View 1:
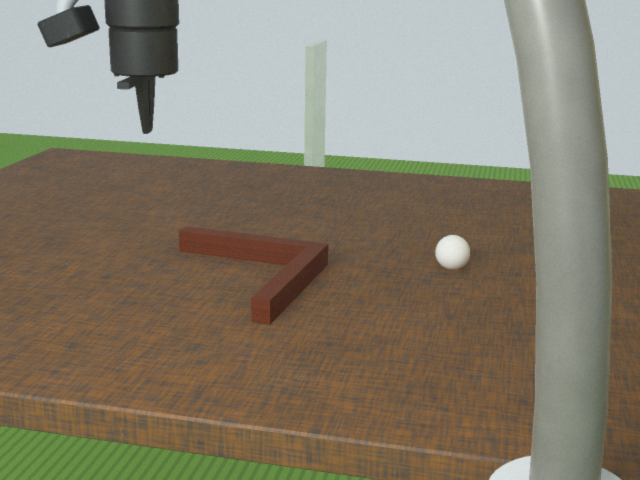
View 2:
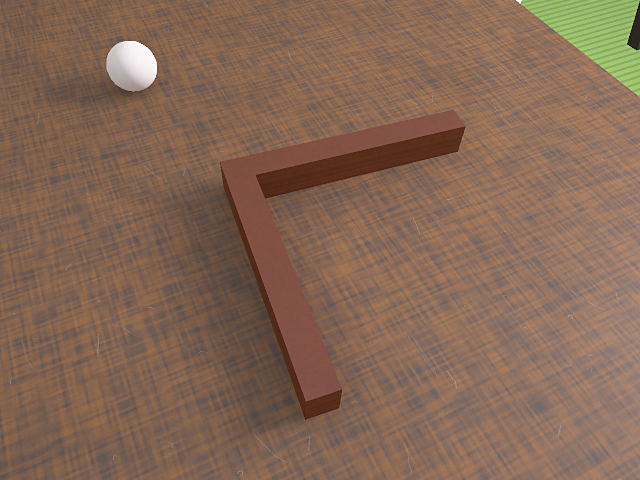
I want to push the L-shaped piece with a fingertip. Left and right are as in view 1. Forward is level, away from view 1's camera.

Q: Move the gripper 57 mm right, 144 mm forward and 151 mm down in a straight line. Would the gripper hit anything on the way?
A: Yes.
